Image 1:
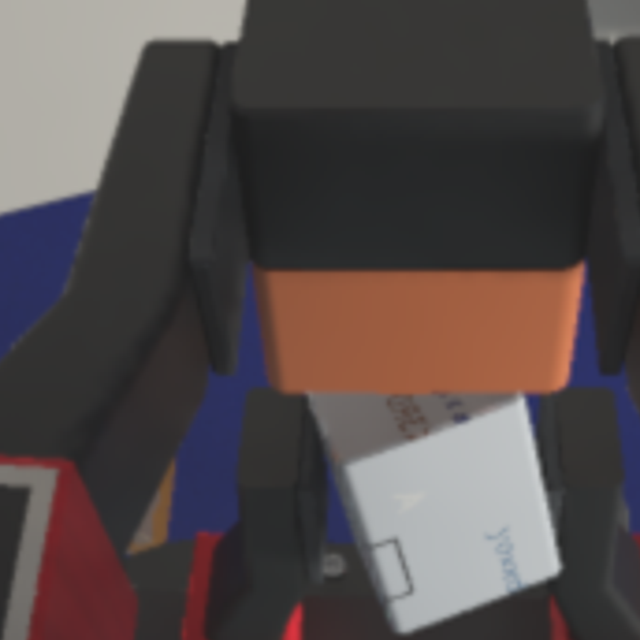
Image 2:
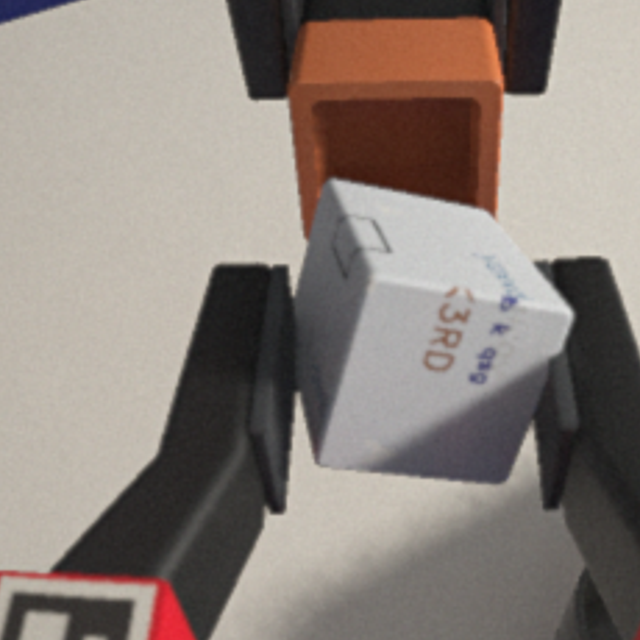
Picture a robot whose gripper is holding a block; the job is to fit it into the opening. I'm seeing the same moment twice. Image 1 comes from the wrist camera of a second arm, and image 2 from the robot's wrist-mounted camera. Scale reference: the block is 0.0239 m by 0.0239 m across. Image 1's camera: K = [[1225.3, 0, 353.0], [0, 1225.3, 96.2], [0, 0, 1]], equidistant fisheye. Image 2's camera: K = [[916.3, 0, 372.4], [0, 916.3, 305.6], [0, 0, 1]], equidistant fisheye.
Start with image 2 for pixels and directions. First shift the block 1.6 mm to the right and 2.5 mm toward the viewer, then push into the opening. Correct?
No. Tilt the block's rear end 12.0 degrees to the left and 17.8 degrees away from the viewer, pivoting on its leading end. Roll it 19.2 degrees anticlockwise, as seen from its rear end. Then make that move, and guide it straight in.
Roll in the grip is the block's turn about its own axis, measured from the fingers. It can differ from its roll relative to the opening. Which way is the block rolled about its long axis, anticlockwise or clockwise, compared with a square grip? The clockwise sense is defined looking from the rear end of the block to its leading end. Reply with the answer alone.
Clockwise
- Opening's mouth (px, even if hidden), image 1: (417, 282)
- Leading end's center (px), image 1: (404, 380)
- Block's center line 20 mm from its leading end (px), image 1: (436, 496)
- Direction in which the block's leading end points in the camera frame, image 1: [-0.24, -0.90, -0.36]
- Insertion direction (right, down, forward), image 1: [-0.04, -0.77, -0.64]
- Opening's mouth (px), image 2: (397, 167)
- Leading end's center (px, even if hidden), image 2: (386, 274)
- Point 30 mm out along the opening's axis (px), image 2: (398, 303)
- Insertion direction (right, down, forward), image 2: [0.02, -0.70, 0.72]
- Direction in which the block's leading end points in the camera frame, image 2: [-0.19, -0.44, 0.88]
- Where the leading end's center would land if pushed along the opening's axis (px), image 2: (387, 180)
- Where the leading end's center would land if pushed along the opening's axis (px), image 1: (403, 266)
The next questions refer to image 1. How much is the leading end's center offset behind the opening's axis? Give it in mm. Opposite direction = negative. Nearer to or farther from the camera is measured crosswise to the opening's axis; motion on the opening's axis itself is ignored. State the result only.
2.5
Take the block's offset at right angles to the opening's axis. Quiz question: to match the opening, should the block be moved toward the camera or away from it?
Toward it
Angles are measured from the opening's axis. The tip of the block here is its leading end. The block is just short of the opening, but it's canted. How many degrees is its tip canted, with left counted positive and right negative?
+12.3°
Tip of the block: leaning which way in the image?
Left
